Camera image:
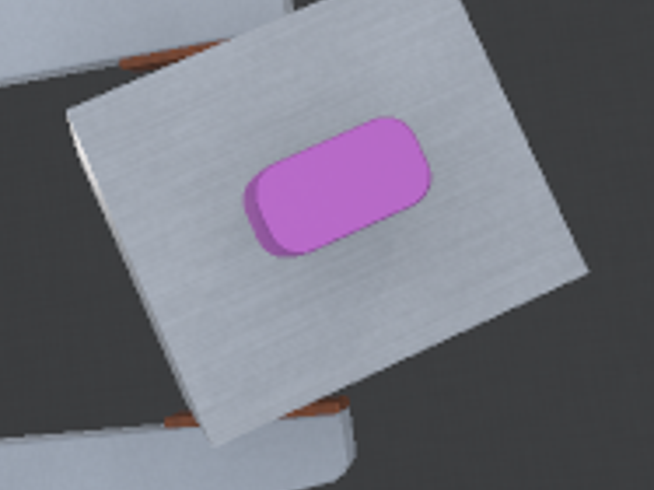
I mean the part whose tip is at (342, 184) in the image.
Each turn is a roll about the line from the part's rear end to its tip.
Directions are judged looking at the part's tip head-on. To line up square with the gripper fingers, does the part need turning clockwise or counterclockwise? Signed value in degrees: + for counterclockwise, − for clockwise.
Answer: -16
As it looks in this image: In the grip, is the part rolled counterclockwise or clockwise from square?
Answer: counterclockwise
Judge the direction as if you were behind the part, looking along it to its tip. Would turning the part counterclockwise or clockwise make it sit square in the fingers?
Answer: counterclockwise
